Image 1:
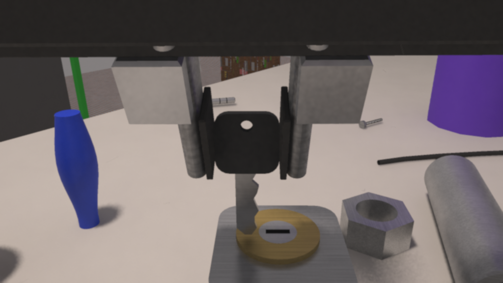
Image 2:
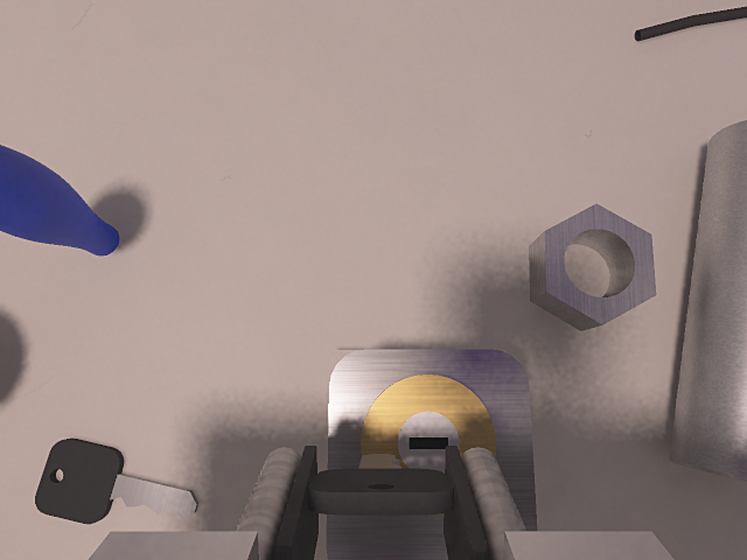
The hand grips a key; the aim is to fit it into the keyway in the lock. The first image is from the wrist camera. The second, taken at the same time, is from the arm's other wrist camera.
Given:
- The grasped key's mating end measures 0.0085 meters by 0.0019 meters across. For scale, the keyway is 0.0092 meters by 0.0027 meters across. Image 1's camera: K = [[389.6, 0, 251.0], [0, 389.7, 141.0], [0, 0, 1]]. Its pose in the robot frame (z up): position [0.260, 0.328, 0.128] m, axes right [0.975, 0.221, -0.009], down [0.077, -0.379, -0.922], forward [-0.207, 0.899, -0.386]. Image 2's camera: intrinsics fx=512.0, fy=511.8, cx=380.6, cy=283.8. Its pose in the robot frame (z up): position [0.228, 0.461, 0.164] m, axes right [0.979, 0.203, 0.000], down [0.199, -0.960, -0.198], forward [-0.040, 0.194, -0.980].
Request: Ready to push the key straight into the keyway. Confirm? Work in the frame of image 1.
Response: Not yet. Shift the key 11 mm right and 3 mm away from the camera. Then slide it straight in.
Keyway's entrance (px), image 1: (277, 231)
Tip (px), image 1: (248, 232)
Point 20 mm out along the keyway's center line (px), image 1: (278, 185)
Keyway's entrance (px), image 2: (428, 443)
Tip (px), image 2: (381, 458)
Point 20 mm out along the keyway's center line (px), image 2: (437, 454)
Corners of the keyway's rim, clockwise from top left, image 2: (408, 437), (448, 437), (448, 449), (409, 449)
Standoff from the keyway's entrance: 2 mm
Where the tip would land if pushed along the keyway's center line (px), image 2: (381, 457)
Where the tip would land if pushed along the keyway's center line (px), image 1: (248, 236)
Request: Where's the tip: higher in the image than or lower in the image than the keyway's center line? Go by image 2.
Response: Lower
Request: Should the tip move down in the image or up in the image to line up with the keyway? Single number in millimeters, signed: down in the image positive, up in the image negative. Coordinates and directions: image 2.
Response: -3
